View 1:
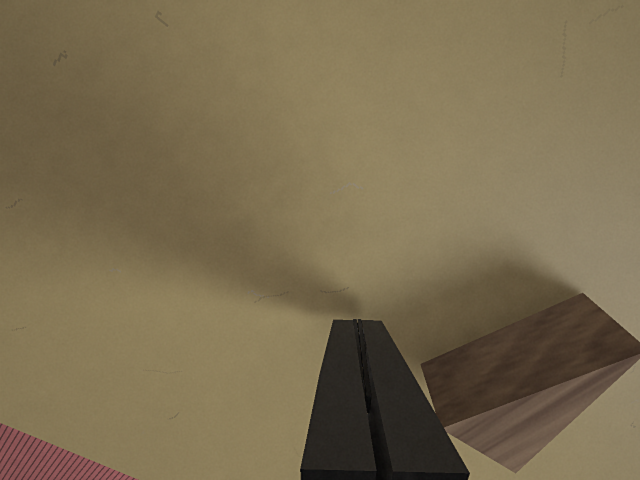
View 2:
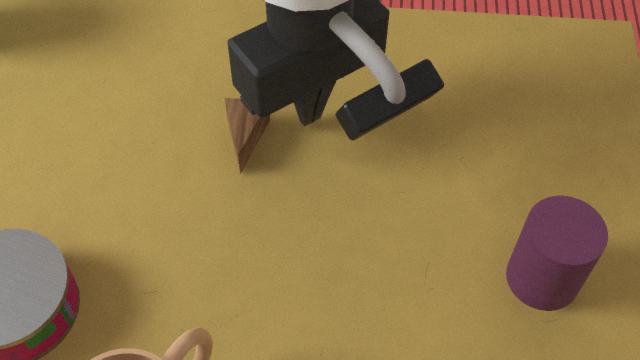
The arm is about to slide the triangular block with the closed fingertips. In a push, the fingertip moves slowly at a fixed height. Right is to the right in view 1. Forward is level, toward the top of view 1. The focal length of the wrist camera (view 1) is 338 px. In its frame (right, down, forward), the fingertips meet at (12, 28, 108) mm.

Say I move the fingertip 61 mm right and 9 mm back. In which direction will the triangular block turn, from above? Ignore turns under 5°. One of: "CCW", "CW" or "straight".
CW
